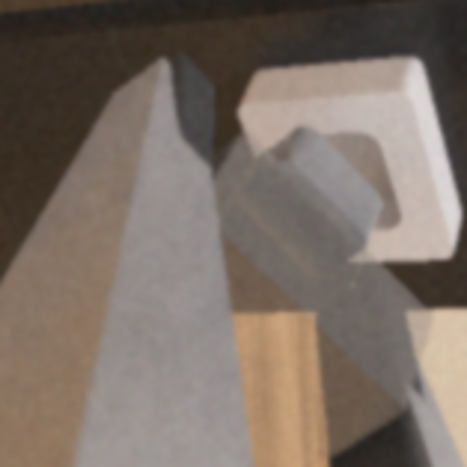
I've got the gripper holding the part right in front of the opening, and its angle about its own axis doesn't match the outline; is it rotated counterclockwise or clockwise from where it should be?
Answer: It's rotated 33° counterclockwise from where it should be.

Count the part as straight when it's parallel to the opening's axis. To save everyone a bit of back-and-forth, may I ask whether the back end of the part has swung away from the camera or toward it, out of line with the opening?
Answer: Toward

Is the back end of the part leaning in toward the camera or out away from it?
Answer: toward

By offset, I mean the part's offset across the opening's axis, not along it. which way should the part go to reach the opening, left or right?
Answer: right

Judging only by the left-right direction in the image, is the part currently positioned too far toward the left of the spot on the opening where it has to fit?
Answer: Yes

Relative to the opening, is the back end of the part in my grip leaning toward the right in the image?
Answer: No

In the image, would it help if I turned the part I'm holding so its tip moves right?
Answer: No

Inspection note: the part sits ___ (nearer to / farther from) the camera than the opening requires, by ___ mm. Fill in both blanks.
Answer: Nearer to, 4.9 mm

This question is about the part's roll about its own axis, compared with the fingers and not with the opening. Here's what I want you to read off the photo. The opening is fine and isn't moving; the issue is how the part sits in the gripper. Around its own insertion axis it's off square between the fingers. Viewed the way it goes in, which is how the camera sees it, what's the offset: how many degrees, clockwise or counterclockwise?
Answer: 10 degrees counterclockwise

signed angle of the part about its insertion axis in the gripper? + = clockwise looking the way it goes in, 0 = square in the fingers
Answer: -10°
